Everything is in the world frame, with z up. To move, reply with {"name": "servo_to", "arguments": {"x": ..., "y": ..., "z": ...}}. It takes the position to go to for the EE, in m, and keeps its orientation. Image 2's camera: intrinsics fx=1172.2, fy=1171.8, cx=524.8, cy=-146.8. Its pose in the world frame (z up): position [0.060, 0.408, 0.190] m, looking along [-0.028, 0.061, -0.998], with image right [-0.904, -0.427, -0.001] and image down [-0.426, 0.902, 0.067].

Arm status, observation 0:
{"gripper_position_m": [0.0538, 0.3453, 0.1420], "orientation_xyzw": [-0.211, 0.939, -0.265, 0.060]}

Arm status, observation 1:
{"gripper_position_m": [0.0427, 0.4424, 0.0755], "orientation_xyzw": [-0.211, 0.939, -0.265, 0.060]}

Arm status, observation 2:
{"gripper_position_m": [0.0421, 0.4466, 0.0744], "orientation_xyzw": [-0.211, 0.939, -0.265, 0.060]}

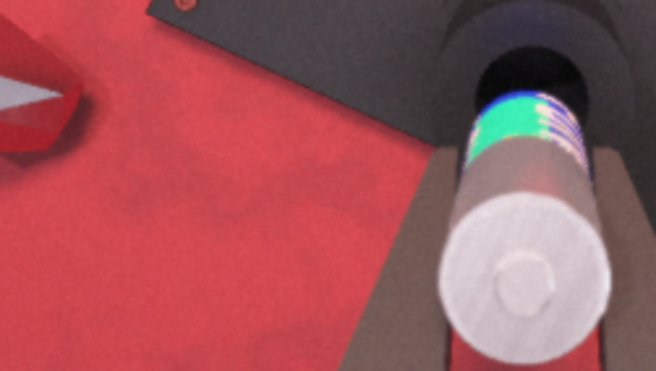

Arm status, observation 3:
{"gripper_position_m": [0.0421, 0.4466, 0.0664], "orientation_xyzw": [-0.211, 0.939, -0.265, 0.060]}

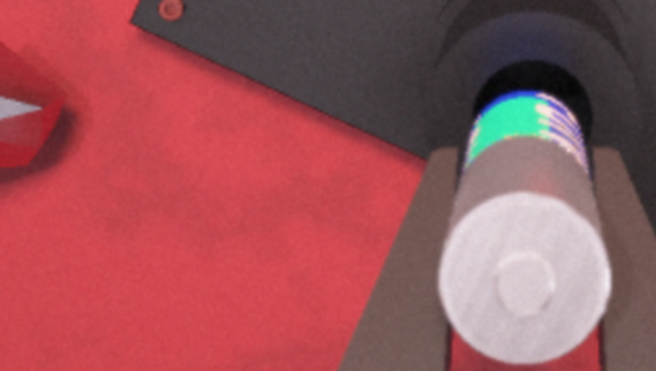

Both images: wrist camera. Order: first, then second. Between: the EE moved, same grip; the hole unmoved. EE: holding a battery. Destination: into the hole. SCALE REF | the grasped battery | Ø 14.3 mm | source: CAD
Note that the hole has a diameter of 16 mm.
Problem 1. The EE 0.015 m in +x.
{"name": "servo_to", "arguments": {"x": 0.0571, "y": 0.4466, "z": 0.0664}}

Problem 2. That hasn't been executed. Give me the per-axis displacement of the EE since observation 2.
[0.0000, 0.0000, -0.0080]

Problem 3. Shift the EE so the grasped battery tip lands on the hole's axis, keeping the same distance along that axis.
{"name": "servo_to", "arguments": {"x": 0.0420, "y": 0.4448, "z": 0.0664}}
